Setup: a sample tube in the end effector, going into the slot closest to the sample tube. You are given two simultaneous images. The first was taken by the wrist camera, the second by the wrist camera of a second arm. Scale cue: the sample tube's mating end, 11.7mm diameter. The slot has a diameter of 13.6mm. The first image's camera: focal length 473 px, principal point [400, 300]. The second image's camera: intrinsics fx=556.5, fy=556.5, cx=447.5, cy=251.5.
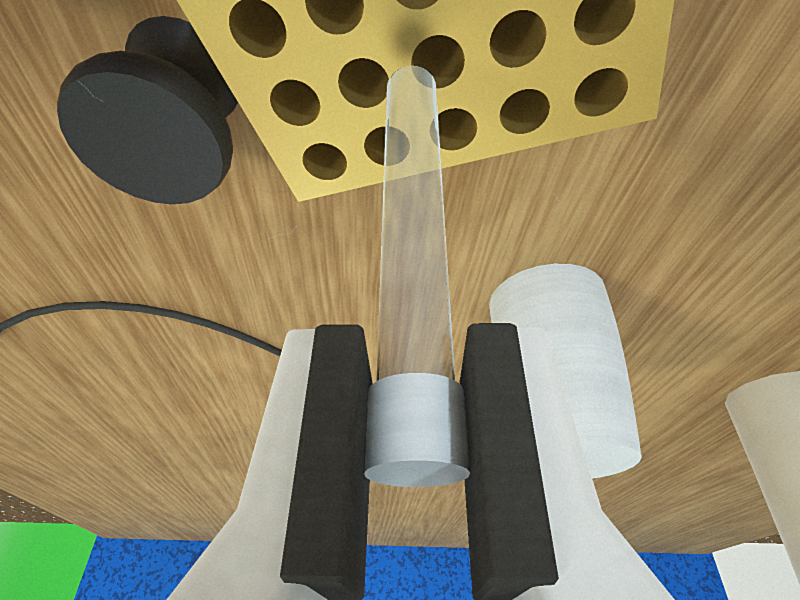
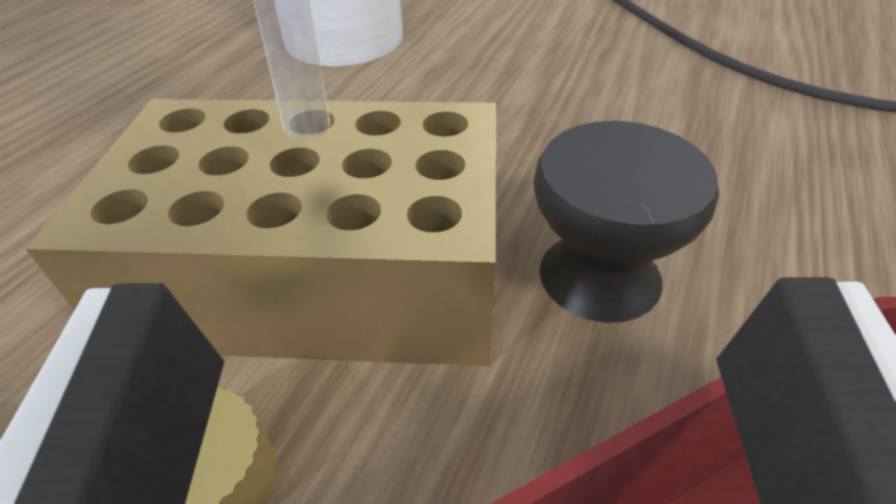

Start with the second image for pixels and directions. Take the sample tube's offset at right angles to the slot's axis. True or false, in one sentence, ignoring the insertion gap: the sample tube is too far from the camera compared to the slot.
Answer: False, it is not too far from the camera.
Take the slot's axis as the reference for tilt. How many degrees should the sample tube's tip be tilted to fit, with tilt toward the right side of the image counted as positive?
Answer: 2°
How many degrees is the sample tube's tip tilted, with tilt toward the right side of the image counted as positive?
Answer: -2°
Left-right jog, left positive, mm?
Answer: 5.3 mm
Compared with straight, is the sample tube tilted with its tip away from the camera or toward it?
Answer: It's tilted with its tip toward the camera.
